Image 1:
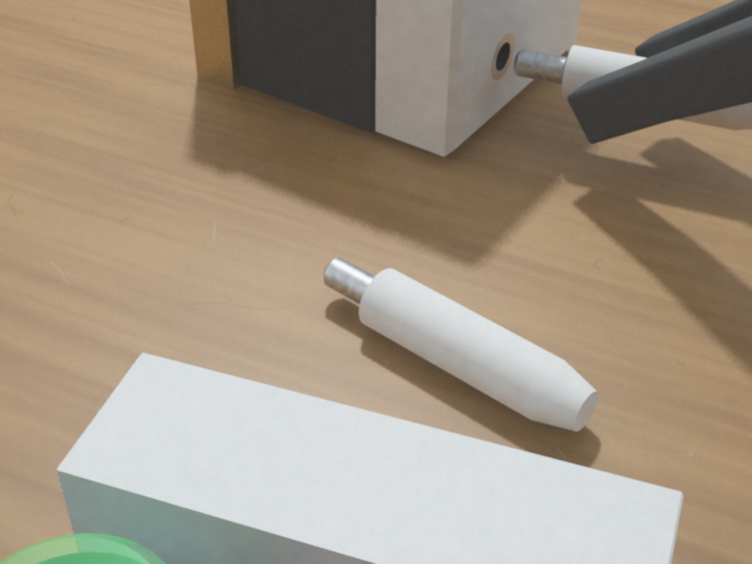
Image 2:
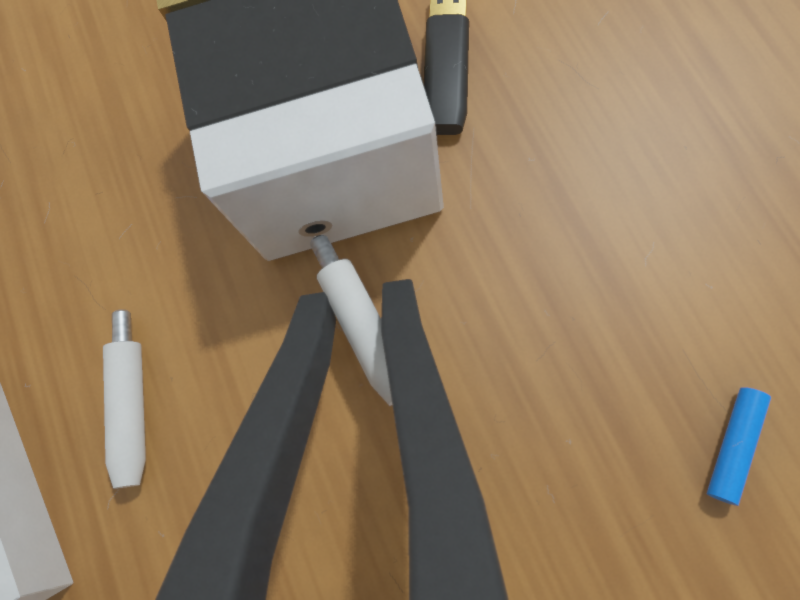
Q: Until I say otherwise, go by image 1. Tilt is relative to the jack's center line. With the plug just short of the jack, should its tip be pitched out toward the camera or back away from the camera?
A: Back away from the camera
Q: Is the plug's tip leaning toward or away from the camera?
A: It's leaning toward the camera.
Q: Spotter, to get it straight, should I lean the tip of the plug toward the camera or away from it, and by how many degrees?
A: Away from the camera, 10°
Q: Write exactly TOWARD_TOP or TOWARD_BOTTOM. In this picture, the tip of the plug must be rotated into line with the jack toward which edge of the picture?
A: TOWARD_TOP
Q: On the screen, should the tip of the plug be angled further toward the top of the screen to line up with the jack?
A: Yes
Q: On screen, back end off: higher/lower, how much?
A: Higher, 7°
